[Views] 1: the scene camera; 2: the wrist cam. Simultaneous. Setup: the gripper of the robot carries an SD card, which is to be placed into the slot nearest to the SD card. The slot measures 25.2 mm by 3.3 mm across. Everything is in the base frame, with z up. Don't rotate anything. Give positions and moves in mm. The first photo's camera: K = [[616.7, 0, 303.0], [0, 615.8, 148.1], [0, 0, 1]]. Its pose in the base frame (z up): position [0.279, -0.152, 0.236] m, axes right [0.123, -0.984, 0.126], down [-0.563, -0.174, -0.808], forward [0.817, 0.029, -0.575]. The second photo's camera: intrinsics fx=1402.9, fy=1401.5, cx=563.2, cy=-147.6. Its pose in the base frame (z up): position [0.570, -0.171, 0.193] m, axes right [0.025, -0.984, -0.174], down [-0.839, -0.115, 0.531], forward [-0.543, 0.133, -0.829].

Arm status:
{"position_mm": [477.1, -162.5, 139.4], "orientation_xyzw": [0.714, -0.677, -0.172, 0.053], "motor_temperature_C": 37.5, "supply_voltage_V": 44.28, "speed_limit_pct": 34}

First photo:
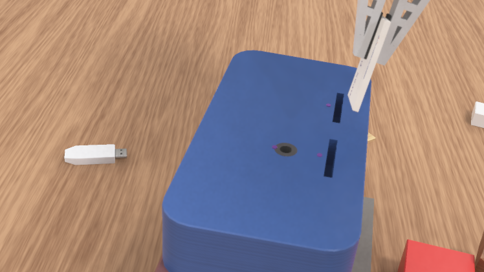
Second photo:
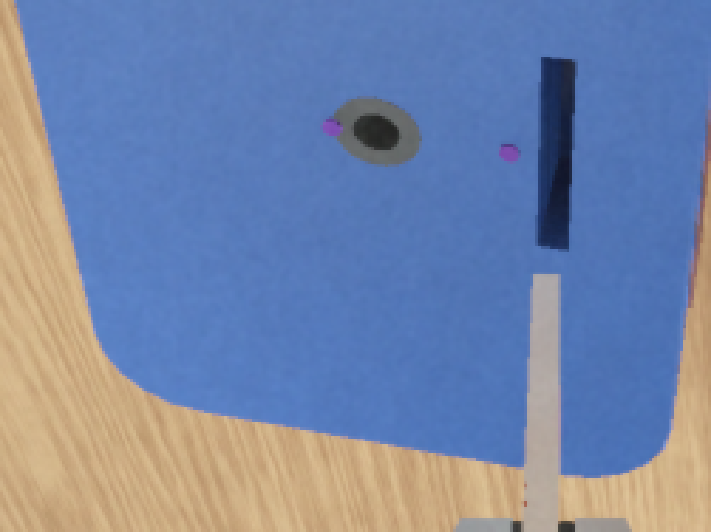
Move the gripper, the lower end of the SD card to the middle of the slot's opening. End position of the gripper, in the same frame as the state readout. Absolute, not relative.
[478.2, -158.5, 113.4]

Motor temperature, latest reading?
37.5 C
